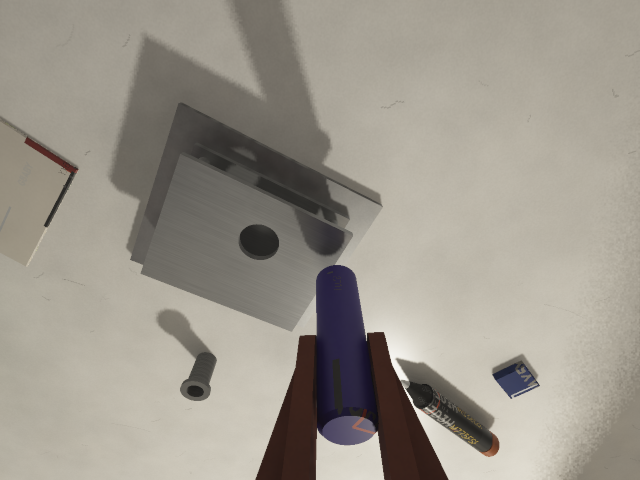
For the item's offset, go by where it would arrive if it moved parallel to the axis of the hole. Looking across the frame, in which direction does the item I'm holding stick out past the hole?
To the right.
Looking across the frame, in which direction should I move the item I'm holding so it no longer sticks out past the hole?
To the left.
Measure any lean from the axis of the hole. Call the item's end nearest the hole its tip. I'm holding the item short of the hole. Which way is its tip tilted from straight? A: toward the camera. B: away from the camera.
A
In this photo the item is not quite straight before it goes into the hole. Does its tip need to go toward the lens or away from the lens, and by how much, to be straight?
Away from the lens, 4°
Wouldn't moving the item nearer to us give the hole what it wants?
Yes
